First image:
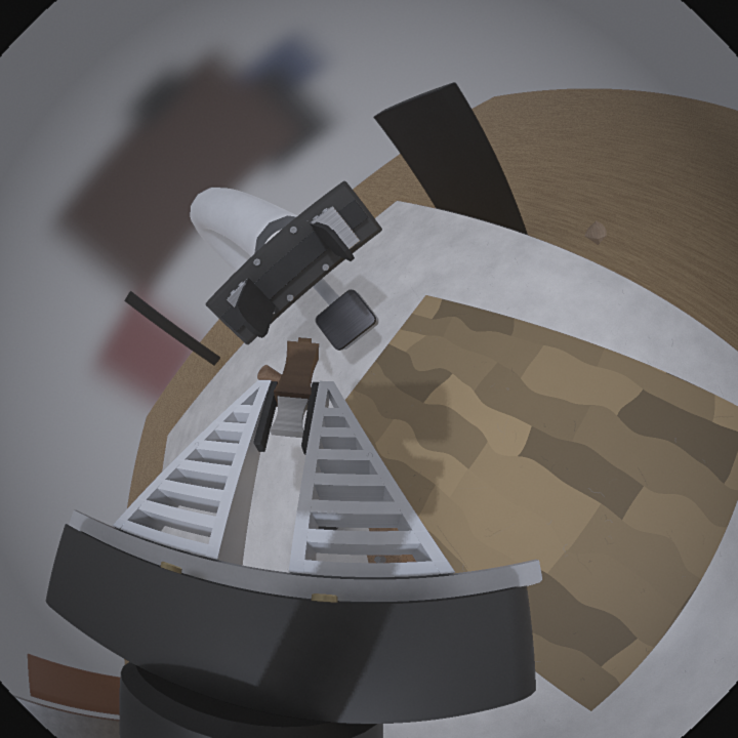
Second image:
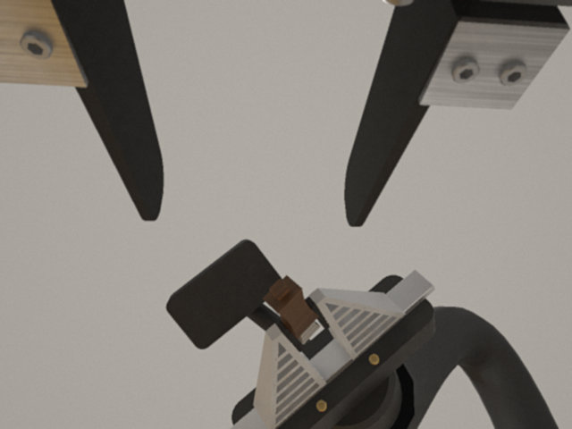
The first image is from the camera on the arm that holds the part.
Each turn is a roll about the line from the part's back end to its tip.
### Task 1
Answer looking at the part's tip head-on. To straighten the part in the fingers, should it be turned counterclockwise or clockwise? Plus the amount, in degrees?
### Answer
7 degrees clockwise
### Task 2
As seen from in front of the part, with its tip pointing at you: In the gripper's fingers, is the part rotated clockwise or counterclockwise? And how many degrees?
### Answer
7 degrees counterclockwise
